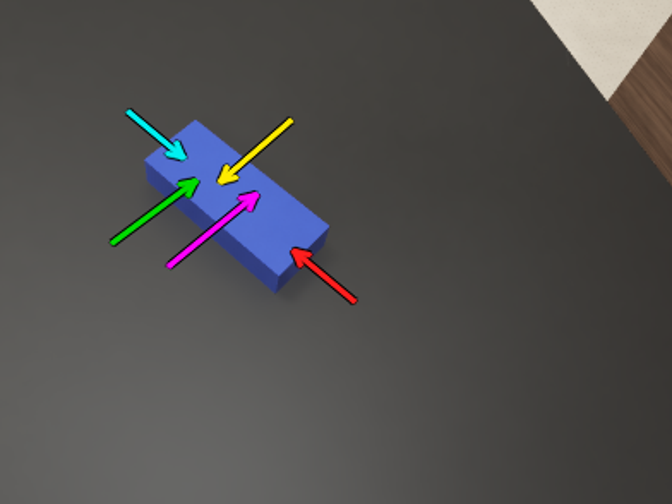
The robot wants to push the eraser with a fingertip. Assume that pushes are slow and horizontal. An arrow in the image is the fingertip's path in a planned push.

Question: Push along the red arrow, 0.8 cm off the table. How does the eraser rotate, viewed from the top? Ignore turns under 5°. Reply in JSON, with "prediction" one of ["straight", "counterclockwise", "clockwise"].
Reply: {"prediction": "straight"}
